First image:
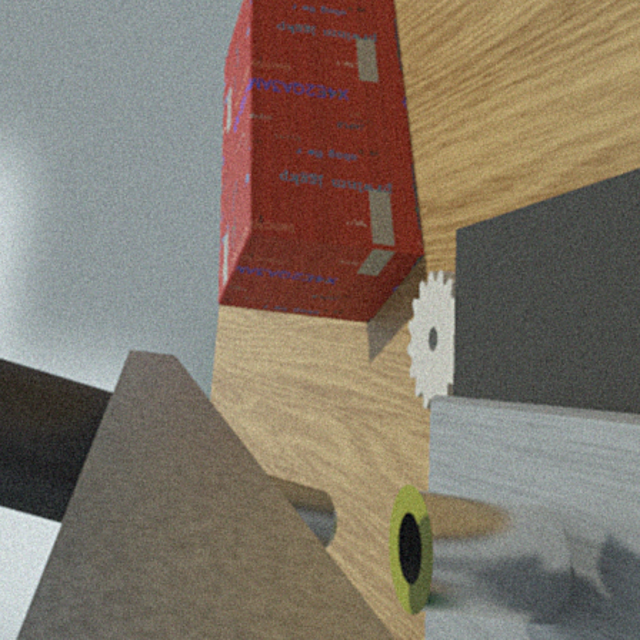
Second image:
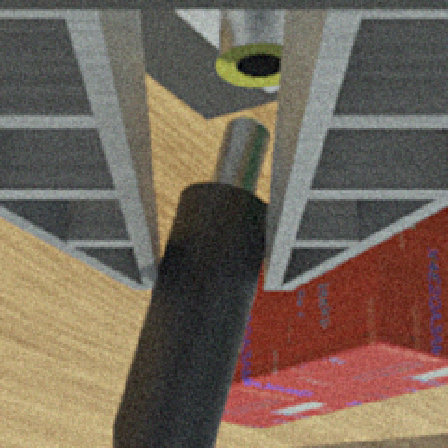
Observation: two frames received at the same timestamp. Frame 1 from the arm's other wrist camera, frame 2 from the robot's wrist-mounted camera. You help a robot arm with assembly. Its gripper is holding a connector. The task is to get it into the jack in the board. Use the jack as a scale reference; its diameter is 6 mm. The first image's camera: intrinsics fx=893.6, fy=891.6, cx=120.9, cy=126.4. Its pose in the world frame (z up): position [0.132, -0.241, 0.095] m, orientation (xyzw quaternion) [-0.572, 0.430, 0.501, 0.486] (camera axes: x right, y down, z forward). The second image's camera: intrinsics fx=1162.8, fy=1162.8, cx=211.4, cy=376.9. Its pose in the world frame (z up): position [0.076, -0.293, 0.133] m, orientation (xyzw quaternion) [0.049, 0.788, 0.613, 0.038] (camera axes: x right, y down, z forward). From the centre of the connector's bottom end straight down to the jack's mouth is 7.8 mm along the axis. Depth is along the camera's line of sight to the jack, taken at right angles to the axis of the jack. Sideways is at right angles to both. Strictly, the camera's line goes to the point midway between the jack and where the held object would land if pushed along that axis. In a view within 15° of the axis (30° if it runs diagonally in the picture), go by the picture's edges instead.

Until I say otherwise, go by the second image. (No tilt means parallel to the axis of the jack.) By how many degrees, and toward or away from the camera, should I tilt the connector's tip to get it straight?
5 degrees, toward the camera.

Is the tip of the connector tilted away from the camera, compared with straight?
Yes
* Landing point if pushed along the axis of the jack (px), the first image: x=412, y=535
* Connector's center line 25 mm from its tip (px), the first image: x=61, y=448
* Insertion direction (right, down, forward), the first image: [0.99, 0.12, 0.02]
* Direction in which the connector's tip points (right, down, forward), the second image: [0.25, -0.92, 0.31]
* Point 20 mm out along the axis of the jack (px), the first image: x=188, y=522
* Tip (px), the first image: x=326, y=525
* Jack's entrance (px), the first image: x=409, y=548
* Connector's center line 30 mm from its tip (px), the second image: x=185, y=358

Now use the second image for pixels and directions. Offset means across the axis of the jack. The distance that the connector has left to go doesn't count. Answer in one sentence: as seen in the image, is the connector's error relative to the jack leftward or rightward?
Its error is leftward.

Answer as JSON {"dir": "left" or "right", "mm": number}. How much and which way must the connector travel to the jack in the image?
{"dir": "right", "mm": 1}

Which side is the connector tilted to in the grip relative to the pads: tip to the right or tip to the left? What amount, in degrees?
Right, 14 degrees
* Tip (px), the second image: x=249, y=125

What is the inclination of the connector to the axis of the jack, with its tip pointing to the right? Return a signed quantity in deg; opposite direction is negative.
+14

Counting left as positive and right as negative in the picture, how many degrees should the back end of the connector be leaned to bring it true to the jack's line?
-14°
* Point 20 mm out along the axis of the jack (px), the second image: x=262, y=222
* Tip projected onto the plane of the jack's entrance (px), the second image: x=249, y=65
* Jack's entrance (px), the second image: x=260, y=65
